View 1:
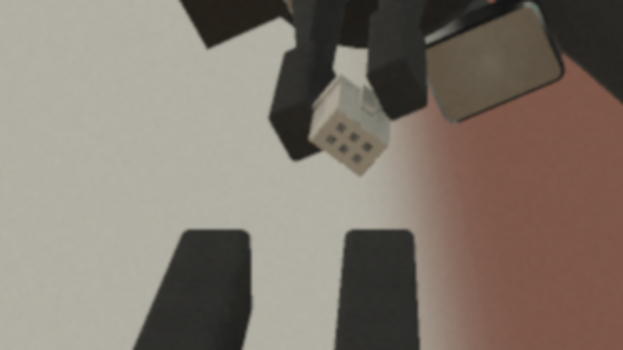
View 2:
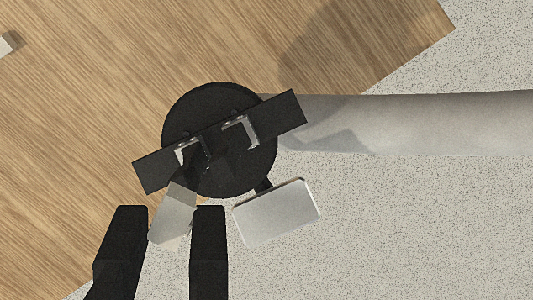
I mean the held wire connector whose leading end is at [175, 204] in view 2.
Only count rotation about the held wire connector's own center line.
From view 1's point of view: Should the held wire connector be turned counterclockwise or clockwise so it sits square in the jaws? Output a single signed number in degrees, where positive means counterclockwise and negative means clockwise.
-25.8
